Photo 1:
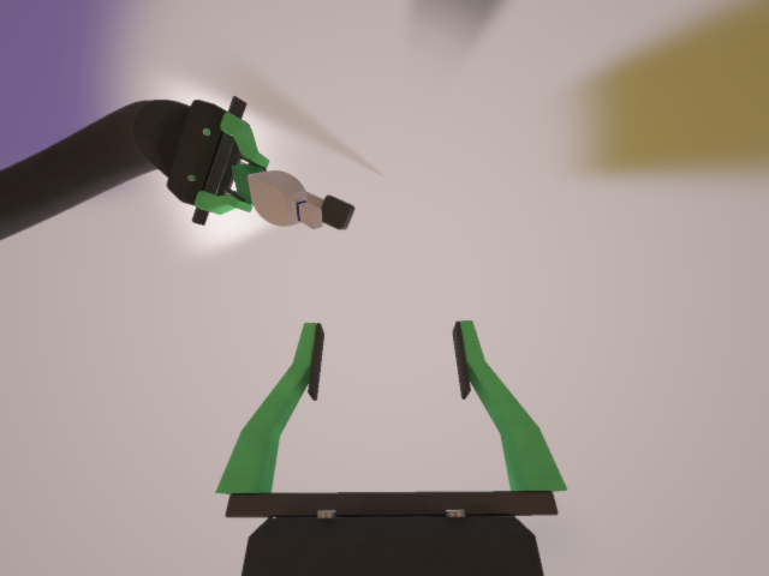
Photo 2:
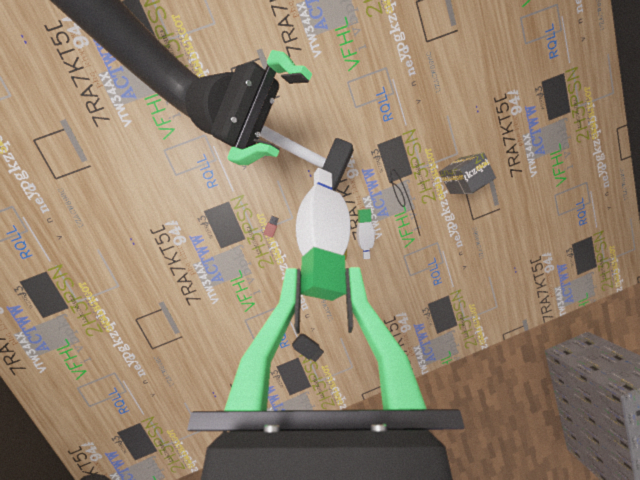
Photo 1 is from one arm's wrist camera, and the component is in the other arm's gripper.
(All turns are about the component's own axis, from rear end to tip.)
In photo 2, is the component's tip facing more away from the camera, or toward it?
Away
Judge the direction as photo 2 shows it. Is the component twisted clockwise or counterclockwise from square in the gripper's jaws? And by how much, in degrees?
Clockwise, 31°
